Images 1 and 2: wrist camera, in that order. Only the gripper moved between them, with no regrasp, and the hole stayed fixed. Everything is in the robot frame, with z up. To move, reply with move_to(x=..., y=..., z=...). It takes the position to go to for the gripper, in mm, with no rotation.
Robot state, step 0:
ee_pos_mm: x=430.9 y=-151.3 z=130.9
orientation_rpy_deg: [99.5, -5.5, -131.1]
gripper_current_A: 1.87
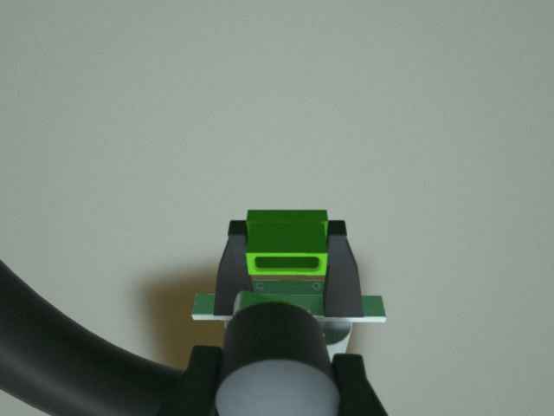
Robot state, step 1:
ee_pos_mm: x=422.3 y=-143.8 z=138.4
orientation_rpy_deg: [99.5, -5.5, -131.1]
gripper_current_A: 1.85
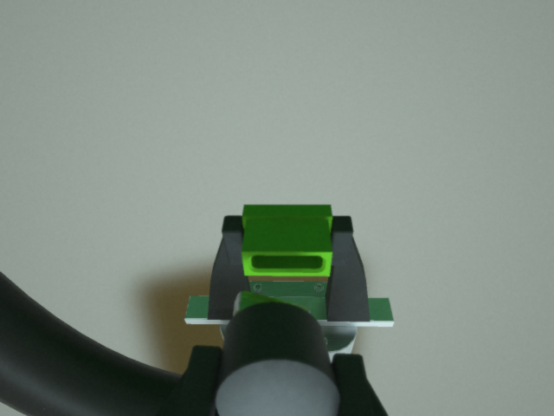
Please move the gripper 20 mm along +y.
move_to(x=422.3, y=-123.8, z=138.4)
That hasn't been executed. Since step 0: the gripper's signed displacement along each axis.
x=-8.6 y=7.5 z=7.5
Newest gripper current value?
1.85 A
